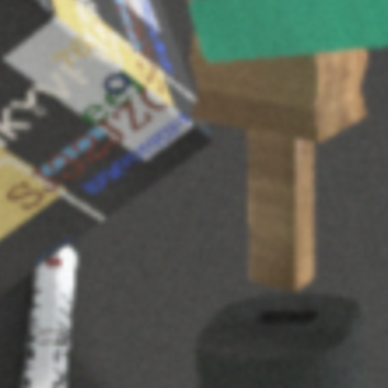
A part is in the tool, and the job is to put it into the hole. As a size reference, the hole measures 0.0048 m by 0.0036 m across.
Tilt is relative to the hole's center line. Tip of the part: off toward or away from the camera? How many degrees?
Away, 9°
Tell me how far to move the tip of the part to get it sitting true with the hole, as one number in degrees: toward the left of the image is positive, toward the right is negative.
-3°
